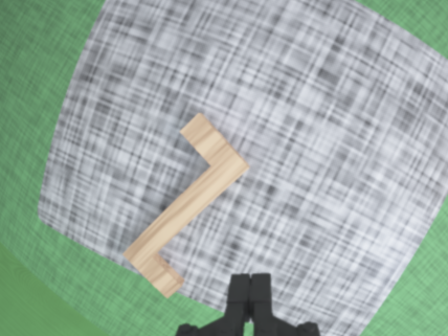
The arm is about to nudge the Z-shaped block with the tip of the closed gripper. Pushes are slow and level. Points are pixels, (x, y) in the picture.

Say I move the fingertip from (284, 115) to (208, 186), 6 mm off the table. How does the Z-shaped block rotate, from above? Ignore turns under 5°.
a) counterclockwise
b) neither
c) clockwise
b
